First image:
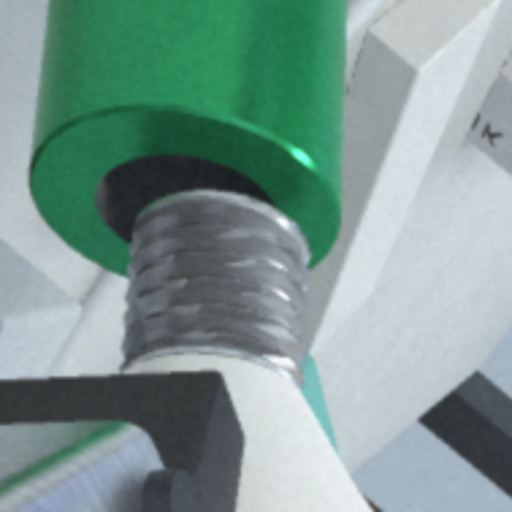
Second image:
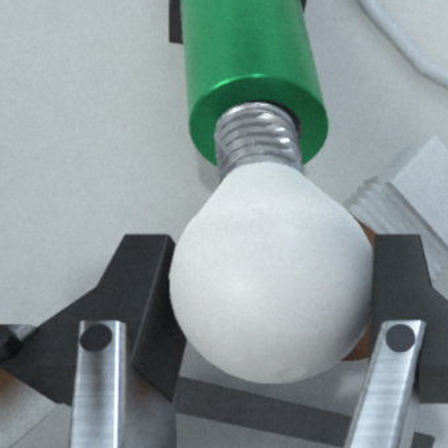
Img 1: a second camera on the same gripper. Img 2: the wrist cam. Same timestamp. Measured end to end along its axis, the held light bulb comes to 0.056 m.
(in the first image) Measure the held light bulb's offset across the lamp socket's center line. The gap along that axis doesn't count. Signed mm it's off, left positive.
-3.3 mm
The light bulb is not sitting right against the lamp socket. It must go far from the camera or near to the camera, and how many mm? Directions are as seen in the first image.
Far from the camera, by 1.8 mm.
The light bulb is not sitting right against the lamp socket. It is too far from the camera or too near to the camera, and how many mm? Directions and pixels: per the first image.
Too near to the camera, by 1.8 mm.
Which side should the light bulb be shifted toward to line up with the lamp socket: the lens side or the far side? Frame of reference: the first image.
the far side
